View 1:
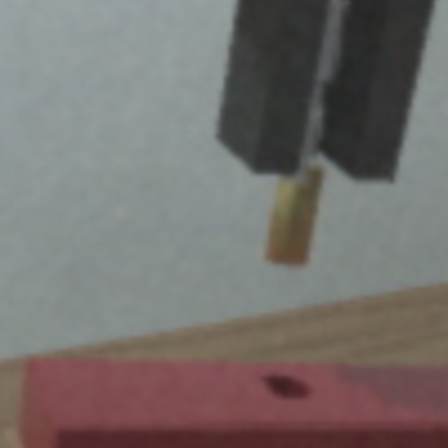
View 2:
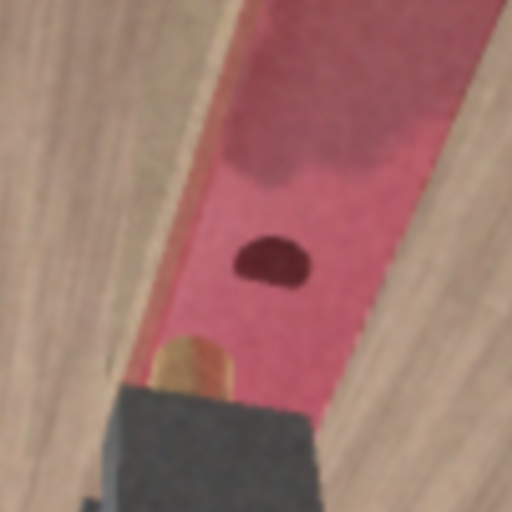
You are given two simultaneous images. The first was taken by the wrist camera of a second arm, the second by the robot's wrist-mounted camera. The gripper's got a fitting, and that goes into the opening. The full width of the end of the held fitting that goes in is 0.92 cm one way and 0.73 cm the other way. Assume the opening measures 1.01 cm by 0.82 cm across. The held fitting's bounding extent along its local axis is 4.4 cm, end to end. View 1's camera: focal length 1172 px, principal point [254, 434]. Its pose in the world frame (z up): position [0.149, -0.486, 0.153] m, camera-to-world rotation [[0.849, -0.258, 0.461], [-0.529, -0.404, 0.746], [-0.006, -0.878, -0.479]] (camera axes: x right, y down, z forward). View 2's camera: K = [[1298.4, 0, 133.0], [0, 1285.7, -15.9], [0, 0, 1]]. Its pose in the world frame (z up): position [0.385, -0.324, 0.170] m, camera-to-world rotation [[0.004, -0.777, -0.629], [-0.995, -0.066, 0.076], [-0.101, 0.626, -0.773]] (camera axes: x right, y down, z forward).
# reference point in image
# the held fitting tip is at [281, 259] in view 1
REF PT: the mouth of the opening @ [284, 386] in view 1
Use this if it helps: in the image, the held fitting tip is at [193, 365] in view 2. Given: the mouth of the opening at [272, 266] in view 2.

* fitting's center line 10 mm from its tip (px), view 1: [291, 203]
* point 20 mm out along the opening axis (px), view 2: [278, 381]
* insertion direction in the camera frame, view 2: [0.06, -0.48, 0.88]
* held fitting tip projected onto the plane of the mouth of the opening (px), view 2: [196, 251]
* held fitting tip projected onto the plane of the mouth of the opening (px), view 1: [262, 364]

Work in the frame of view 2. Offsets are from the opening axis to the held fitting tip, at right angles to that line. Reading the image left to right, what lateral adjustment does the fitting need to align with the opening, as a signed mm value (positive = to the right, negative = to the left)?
+10 mm

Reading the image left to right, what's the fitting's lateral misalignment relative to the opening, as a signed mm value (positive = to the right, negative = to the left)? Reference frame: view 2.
-10 mm

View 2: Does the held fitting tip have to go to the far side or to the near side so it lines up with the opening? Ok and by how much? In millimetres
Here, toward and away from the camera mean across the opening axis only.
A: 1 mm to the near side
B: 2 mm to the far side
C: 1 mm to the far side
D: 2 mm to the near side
B

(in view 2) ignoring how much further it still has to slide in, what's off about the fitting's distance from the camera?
it's too close

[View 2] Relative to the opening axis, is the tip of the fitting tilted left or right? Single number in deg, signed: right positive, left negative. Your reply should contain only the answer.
3.5

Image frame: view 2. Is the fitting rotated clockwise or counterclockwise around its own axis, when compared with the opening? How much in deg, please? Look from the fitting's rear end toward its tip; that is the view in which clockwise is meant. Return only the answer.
30.1 deg clockwise

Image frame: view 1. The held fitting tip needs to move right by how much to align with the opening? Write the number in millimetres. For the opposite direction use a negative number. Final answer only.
5
